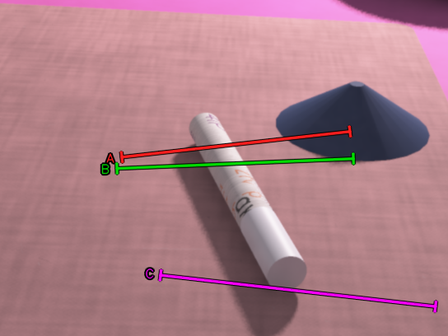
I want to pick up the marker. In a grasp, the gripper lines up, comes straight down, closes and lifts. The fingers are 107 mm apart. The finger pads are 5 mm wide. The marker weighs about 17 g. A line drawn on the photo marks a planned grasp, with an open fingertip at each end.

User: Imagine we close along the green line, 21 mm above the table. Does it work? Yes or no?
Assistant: No
